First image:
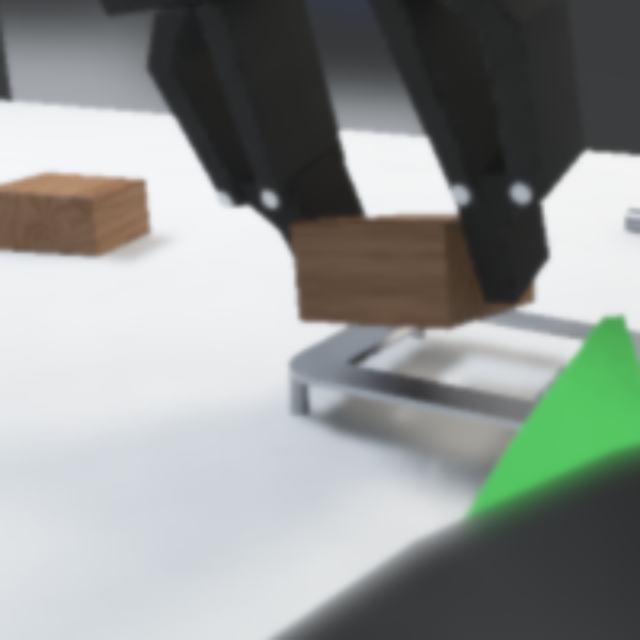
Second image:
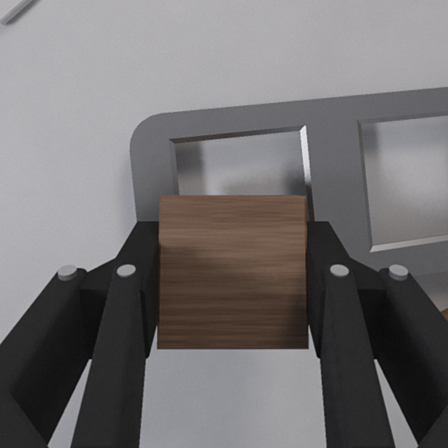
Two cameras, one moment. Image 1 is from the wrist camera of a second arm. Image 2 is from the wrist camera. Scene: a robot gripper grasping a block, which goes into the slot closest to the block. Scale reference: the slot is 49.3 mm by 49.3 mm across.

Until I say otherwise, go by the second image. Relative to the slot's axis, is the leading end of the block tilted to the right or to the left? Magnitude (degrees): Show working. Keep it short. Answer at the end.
Leading end at [232, 258]
20 mm back along its center line: [232, 268]
If it were straight, that would be at [243, 276]
The difference has a component of 10.1 px to the left
At about 3.24 px/mm, that's 10.1 / 3.24 = 3.1 mm
Its rear end leans asin(3.1 / 20) = 9° that way, so its leading end points to the right
Answer: Right, 9°

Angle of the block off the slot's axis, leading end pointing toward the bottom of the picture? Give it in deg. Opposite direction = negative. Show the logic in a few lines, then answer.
Leading end at [232, 258]
20 mm back along its center line: [232, 268]
If it were straight, that would be at [243, 276]
The difference has a component of 7.3 px toward the top of the picture
At about 3.28 px/mm, that's 7.3 / 3.28 = 2.2 mm
Its rear end leans asin(2.2 / 20) = 6° that way, so its leading end points toward the bottom of the picture
Answer: 6

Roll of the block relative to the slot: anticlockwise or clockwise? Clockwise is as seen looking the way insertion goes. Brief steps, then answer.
Across its leading end, its midline runs from [171, 258] to [294, 258]
Matched to the slot, that would run from [172, 265] to [293, 251]
So it's rolled about 6° clockwise
Answer: Clockwise

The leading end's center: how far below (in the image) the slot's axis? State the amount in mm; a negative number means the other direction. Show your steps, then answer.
Leading end at [232, 258], slot at [245, 201]
Gap along the axis ≈ 14.1 mm
Pushed straight in, it lands at [227, 248]
Its miss has a component of 47.0 px toward the bottom of the picture
Scale that way ≈ 2.62 px/mm
Offset = 47.0 / 2.62 = 17.9 mm
Answer: 17.9

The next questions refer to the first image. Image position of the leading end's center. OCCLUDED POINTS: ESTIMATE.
[423, 312]

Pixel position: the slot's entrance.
[479, 347]

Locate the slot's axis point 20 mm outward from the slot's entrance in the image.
[482, 279]

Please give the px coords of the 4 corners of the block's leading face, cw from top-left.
[302, 322], [403, 298], [533, 303], [448, 330]

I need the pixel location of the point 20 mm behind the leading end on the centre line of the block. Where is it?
[418, 235]

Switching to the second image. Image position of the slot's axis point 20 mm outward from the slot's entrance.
[256, 209]

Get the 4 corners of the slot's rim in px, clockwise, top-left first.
[174, 143], [301, 130], [313, 255], [187, 274]

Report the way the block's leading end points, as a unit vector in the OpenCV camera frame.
[0.00, 0.11, 0.99]

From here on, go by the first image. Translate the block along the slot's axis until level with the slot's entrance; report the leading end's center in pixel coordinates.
[422, 362]
